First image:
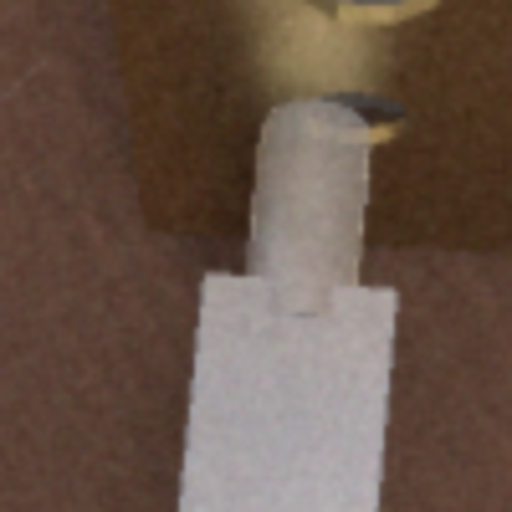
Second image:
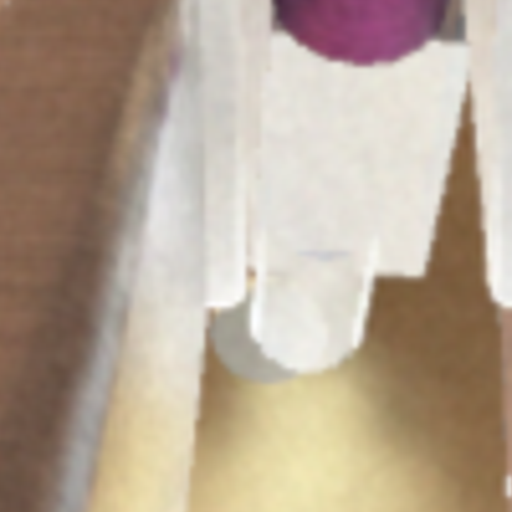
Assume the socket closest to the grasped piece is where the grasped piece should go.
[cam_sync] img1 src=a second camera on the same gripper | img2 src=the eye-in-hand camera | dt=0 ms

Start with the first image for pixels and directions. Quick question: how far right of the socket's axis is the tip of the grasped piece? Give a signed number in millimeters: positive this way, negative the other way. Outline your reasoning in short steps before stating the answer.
Tip at (317, 121), socket at (353, 119)
Gap along the axis ≈ 0.3 mm
Pushed straight in, it lands at (317, 117)
Its miss has a component of 35.7 px left
Scale that way ≈ 11.53 px/mm
Offset = 35.7 / 11.53 = 3.1 mm
Final answer: -3.1
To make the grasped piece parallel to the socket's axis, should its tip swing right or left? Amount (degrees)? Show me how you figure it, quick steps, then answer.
Tip at (317, 121)
30 mm back along its center line: (284, 455)
If it were straight, that would be at (298, 455)
The difference has a component of 14.3 px left
At about 11.91 px/mm, that's 14.3 / 11.91 = 1.2 mm
Its tail end leans asin(1.2 / 30) = 2° that way, so its tip points right
Final answer: 2° left
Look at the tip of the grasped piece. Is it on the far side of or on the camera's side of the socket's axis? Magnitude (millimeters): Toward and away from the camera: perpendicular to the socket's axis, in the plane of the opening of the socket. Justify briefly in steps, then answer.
The first image: tip at (317, 121), socket at (353, 119)
The second image: tip at (305, 326), socket at (269, 328)
Let g be the gap along the axis, d the offset away from the first image's camera, and s the offset to the right in the first image
s ≈ -3.1 mm
In the first image it looks 0.3 mm out along the axis: 0.9 g + 0.44 d = 0.3
In the second image it looks 0.3 mm out along the axis: 0.47 g + 0.88 d - 0.03 s = 0.3
Solving: g = 0.3 mm, d = 0.1 mm
Final answer: 0.1 mm to the far side
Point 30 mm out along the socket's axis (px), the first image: (335, 453)
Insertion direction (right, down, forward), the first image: [0.06, -0.98, 0.18]
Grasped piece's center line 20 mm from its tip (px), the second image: (325, 200)
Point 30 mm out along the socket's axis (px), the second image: (279, 135)
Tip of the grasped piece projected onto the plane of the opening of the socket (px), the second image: (305, 328)
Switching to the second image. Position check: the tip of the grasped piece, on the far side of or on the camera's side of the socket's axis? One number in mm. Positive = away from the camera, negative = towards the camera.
+0.2
